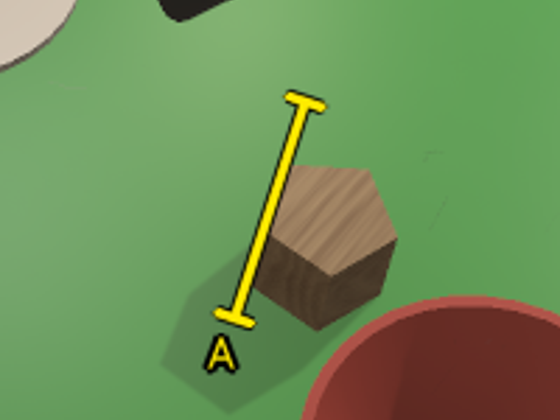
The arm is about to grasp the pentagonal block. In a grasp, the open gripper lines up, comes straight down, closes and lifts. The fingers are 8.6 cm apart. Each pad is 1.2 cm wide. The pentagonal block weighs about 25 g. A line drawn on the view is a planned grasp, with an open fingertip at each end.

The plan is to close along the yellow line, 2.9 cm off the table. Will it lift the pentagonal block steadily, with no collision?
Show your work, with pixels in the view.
Open fingertips: (234, 318) and (305, 101)
Way in: clear.
The fingers overlap it by 0.7 cm from their tips.
Width at the pads: 2.8 cm
Once gripped, the pads press on it about 20° from head-on.
Weight: about 25 g
Center of mass: (322, 244), 1.7 cm horizontally from the middle of where it's gripped
The pads can hold that.
Answer: Yes.
